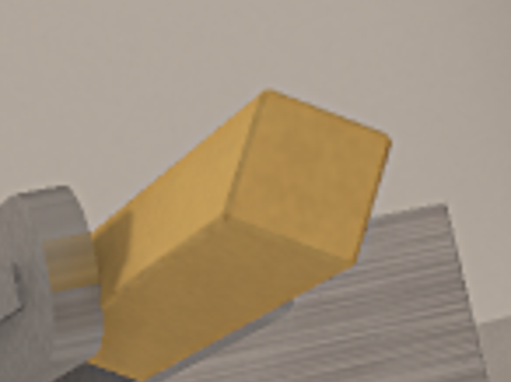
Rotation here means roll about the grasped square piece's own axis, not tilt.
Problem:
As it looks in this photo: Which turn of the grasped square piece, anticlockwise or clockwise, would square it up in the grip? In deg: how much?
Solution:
31° anticlockwise
